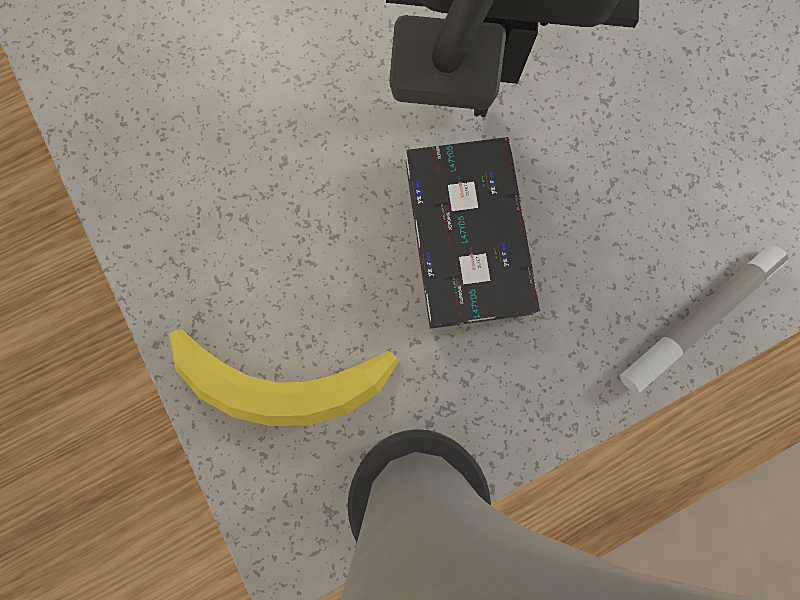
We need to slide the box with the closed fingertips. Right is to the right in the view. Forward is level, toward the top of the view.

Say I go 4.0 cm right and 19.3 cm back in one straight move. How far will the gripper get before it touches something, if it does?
About 2.2 cm
